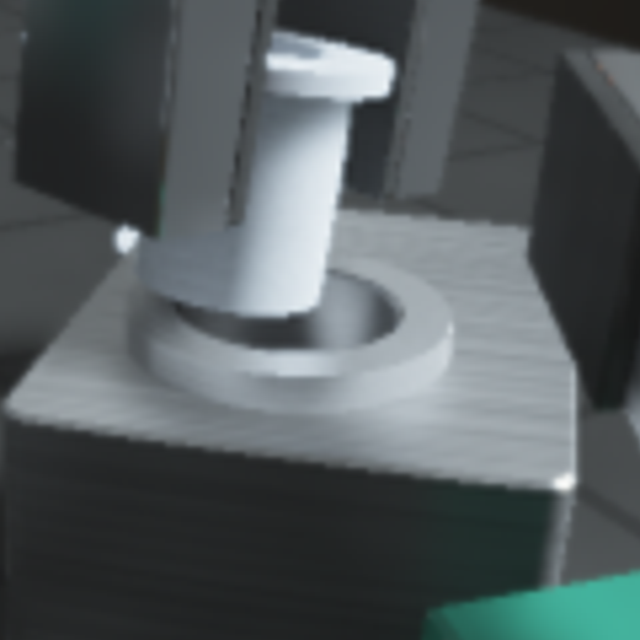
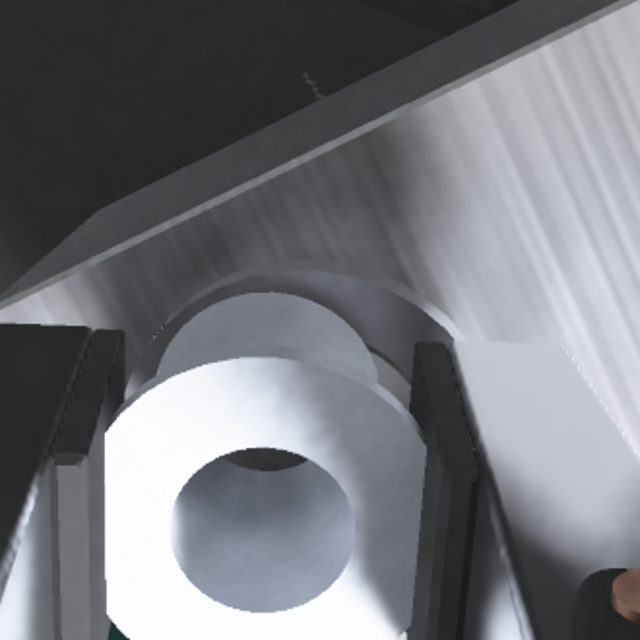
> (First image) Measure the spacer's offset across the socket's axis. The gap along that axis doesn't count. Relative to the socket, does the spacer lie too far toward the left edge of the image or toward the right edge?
It lies too far toward the left edge.
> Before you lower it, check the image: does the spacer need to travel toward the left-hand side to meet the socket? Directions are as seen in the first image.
No
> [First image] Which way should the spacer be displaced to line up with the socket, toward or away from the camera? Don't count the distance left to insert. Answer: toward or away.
toward
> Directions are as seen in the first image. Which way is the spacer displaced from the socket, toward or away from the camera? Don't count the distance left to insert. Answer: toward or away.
away
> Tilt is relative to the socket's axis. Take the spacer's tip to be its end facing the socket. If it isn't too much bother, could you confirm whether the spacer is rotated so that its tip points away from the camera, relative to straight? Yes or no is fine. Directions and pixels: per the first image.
No
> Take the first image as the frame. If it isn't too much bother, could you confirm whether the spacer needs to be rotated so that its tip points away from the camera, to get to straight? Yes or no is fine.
Yes
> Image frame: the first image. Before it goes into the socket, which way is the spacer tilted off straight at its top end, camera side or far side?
Far side
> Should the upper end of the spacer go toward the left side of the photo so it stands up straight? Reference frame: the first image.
Yes
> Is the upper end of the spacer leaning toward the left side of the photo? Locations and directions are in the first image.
No
